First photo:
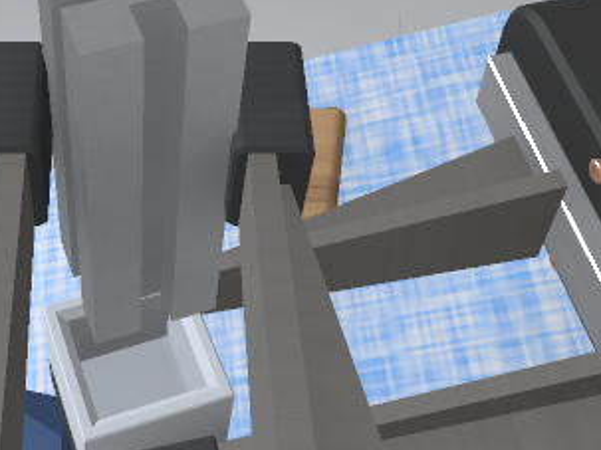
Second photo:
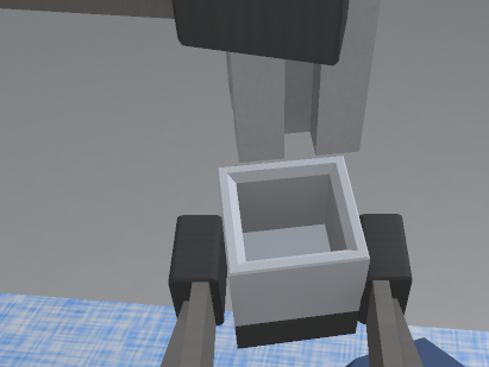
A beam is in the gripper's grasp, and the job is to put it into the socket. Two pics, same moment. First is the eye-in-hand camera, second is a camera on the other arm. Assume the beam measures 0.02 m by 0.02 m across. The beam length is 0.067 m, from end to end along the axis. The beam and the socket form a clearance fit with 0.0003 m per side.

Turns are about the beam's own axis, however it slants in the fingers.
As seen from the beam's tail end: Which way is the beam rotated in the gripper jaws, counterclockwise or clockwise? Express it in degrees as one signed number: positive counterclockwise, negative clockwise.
18.1

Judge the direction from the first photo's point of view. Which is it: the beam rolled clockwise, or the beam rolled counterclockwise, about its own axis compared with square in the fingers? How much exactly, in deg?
18.1° counterclockwise

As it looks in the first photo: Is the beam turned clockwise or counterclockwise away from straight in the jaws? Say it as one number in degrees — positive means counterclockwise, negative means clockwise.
18.1

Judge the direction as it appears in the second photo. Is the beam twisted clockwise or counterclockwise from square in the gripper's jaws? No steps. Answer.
Counterclockwise

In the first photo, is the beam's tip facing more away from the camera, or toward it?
Away
